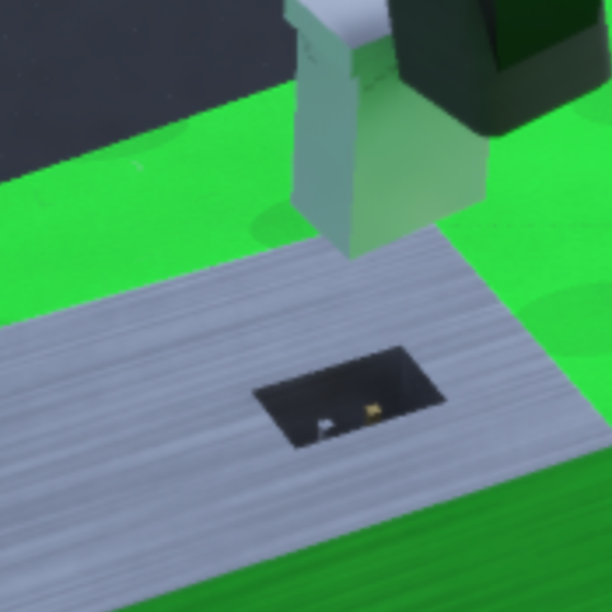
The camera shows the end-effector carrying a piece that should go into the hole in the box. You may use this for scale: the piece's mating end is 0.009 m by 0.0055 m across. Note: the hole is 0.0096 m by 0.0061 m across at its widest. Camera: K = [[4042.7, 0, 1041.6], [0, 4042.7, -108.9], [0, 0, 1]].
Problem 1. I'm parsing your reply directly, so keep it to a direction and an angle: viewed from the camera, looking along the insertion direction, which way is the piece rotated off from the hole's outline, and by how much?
counterclockwise 9.4°
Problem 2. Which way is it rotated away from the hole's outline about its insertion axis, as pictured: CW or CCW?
CCW
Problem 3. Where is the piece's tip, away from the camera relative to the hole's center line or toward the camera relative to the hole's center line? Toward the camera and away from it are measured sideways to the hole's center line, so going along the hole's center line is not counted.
Toward
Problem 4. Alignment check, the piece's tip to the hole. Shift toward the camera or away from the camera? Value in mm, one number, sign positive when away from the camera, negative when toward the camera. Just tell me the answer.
5.0
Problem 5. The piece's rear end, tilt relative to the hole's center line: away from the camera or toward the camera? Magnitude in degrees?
Toward, 6.7 deg
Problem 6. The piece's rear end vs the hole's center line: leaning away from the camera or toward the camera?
Toward
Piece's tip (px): [388, 205]
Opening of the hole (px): [349, 396]
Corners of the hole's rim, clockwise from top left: [250, 391], [401, 344], [448, 401], [295, 449]
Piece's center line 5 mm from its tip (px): [392, 136]
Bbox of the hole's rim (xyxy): [250, 344, 448, 449]
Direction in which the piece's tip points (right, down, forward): [-0.14, 0.79, 0.59]
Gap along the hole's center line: 16.9 mm
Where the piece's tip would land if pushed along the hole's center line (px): [386, 449]
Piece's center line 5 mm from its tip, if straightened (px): [388, 130]
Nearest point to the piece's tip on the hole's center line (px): [349, 154]
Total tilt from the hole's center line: 7.1 deg
